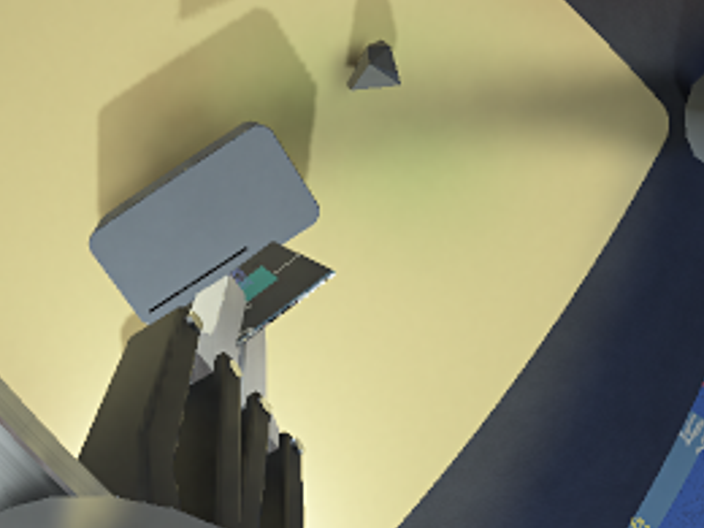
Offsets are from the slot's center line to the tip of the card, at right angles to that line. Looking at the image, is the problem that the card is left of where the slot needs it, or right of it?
It's right of it.
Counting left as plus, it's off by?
-9.1 mm
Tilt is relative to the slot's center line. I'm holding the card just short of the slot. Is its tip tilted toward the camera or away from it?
Away from the camera.
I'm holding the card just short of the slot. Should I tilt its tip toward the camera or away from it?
Toward the camera.
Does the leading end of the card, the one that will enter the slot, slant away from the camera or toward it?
away
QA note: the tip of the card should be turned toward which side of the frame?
Right
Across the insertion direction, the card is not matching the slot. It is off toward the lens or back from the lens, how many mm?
Toward the lens, 10.2 mm.
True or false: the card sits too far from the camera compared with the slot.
False
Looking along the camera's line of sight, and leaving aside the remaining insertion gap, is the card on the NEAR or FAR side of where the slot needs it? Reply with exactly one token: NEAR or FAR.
NEAR
